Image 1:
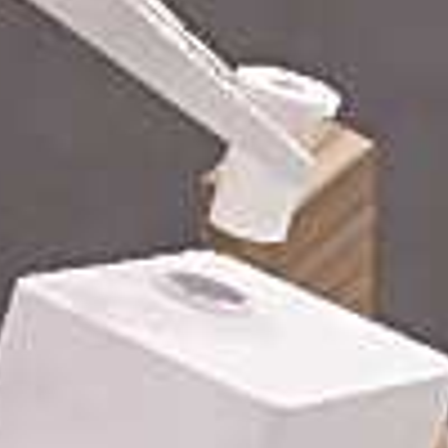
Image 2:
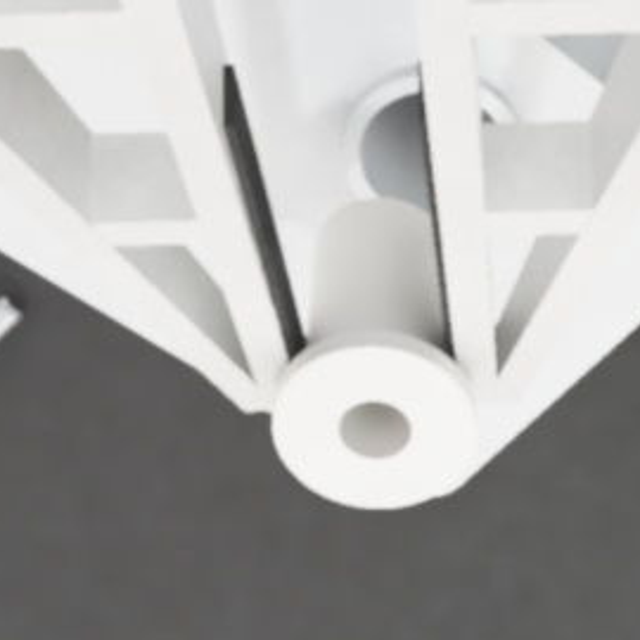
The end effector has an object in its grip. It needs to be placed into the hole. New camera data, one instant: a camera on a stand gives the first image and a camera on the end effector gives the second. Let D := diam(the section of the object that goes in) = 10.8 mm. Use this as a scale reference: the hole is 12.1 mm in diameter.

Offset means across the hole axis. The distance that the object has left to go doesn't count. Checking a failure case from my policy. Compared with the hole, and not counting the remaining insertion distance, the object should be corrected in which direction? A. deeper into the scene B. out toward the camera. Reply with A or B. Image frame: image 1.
A
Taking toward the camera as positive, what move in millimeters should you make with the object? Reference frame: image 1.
-3.6 mm
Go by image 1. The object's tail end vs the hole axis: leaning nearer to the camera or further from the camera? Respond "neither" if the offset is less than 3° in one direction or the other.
neither
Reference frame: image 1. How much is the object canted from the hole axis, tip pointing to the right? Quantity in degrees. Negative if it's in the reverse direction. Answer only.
2
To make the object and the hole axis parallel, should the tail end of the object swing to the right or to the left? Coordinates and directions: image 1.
right
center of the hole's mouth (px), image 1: [205, 287]
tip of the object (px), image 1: [246, 227]
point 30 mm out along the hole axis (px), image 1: [271, 85]
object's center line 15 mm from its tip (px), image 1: [276, 125]
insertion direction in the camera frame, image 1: [-0.31, 0.94, 0.13]
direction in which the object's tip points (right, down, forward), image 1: [-0.28, 0.95, 0.16]
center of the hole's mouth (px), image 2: [433, 157]
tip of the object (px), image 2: [382, 257]
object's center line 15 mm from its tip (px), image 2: [377, 378]
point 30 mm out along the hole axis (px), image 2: [436, 404]
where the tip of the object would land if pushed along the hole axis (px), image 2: [383, 175]
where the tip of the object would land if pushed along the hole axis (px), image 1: [223, 299]
